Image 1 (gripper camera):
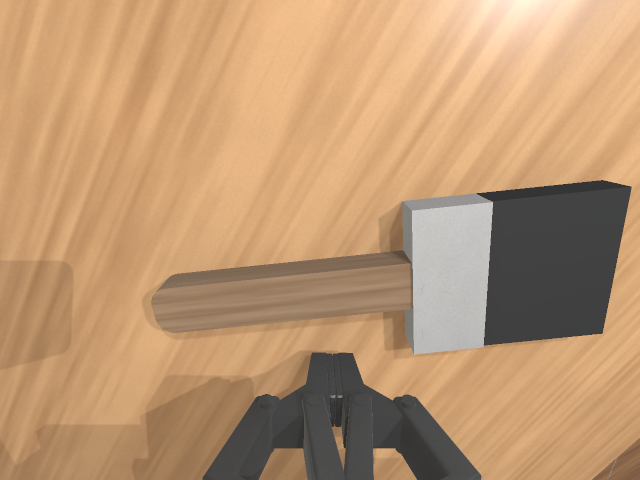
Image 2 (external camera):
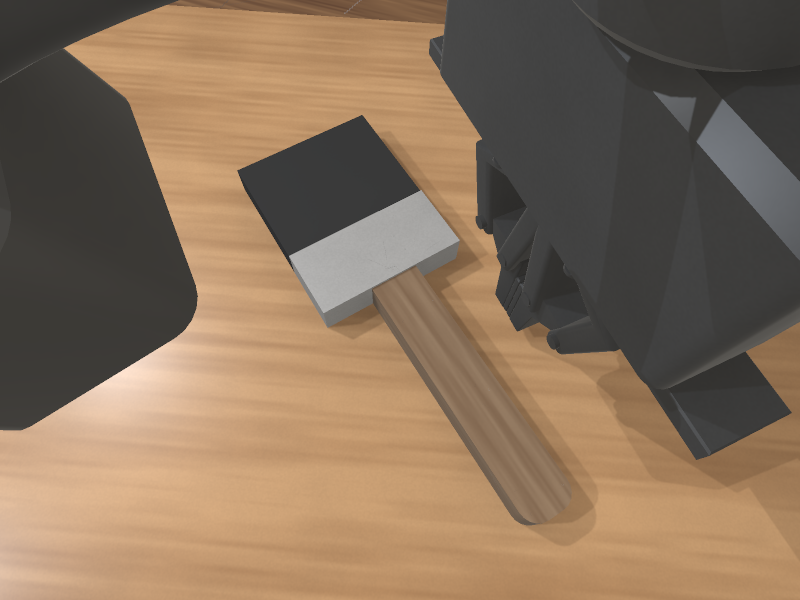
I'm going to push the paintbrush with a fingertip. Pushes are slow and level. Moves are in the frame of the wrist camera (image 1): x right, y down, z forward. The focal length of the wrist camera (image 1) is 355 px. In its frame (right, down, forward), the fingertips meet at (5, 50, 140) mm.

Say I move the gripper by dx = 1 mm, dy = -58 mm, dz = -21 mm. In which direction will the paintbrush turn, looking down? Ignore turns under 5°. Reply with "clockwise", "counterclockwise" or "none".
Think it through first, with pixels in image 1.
The push goes from (331, 366) to (336, 216).
In image 1, it goes mostly up.
The center of mass is at (428, 277).
The push's line passes left of the center of mass.
Pushing up, left of the center of mass, turns it clockwise.
Answer: clockwise
